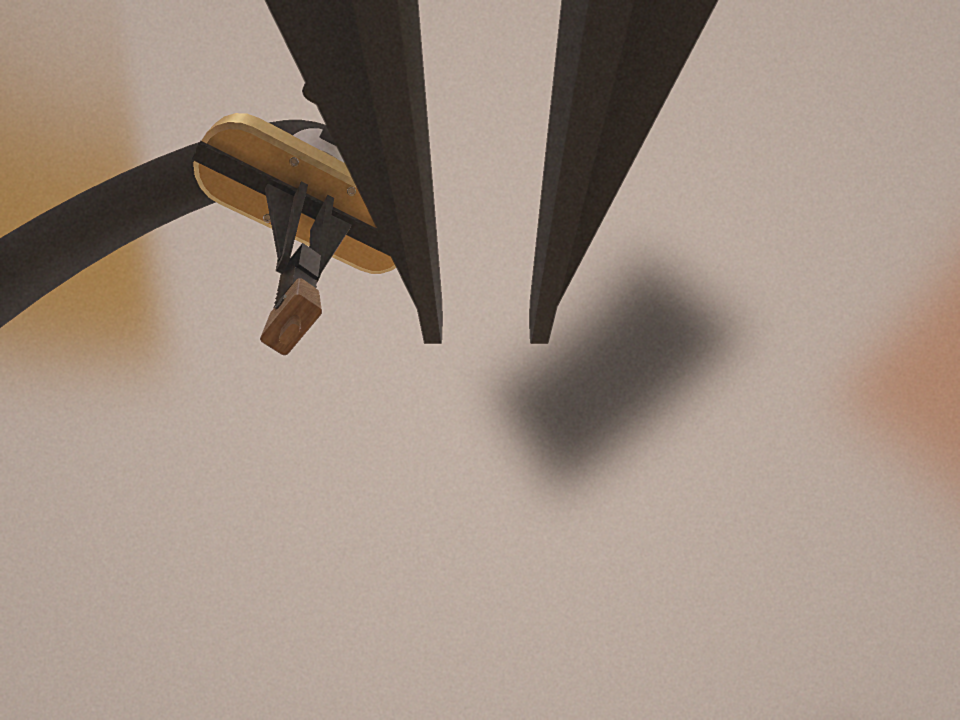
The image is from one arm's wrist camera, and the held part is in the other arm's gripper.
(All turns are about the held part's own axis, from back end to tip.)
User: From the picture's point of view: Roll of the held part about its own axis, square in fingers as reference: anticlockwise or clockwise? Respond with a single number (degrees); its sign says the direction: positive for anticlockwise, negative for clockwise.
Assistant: -11

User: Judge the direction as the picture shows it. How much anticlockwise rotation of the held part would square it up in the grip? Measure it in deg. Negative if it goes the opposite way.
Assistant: 11

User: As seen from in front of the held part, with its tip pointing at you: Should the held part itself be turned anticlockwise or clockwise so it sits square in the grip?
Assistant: Anticlockwise

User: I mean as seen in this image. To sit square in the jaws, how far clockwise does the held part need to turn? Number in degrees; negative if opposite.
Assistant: -11
